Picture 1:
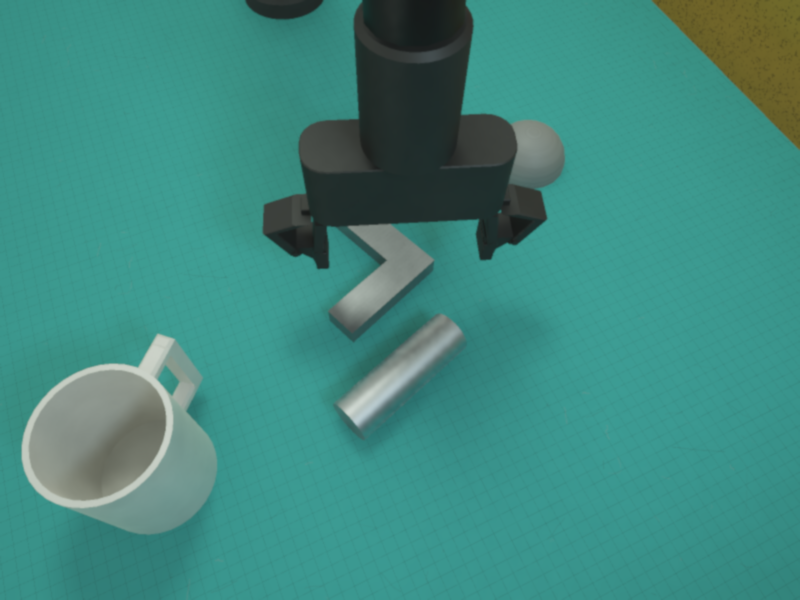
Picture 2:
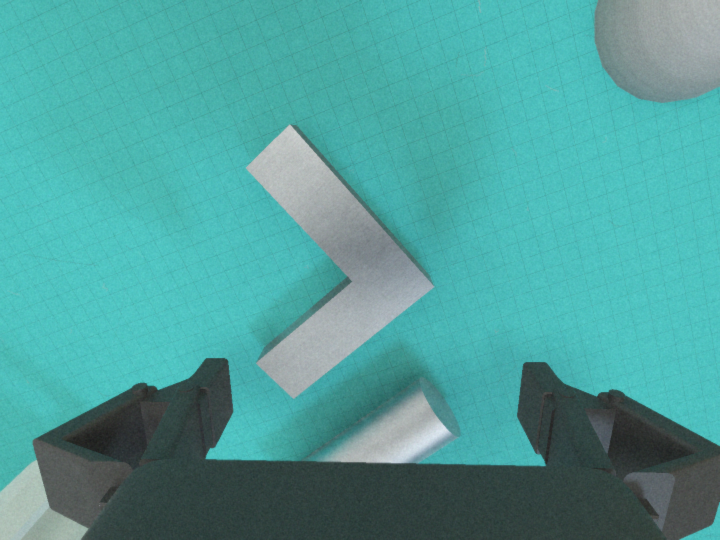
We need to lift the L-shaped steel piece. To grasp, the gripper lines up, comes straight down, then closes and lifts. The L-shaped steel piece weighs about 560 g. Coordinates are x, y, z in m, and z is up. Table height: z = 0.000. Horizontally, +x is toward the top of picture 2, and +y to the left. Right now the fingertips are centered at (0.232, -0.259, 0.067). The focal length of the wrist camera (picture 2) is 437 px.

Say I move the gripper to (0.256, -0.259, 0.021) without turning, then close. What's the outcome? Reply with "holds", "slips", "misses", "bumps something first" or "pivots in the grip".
misses

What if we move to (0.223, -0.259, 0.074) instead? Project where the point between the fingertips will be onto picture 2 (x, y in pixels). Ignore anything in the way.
(373, 419)

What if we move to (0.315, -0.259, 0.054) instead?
(376, 153)

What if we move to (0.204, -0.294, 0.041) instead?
(451, 411)

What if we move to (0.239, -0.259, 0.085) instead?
(373, 398)
